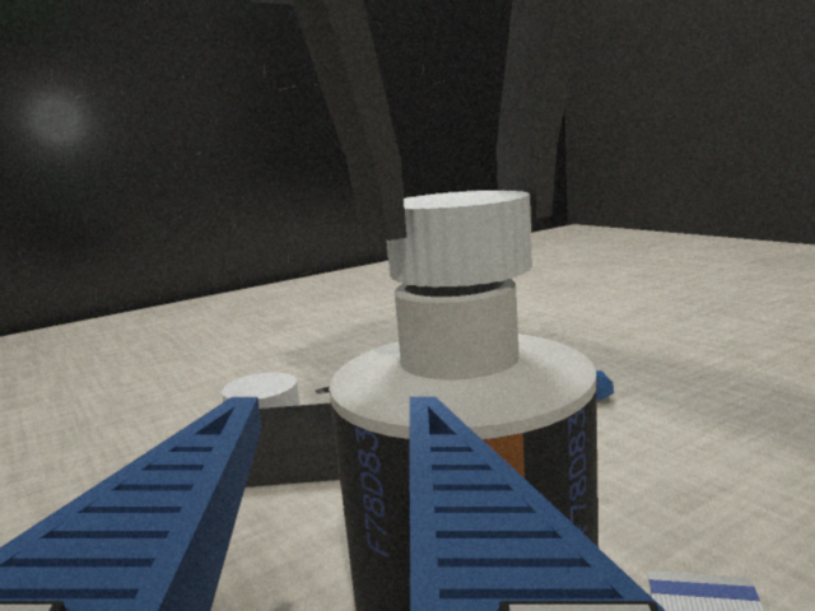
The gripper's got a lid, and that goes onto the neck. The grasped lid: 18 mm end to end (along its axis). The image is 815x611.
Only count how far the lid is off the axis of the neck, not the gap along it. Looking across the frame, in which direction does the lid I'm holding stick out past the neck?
To the right.
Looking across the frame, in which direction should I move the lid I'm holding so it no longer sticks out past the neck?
To the left.
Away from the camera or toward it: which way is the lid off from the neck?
away
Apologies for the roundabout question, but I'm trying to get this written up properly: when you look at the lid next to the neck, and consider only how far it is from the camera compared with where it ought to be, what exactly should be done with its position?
Move it closer to the camera
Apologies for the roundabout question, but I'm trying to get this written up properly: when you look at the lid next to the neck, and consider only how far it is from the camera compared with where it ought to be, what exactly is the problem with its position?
It's too far from the camera
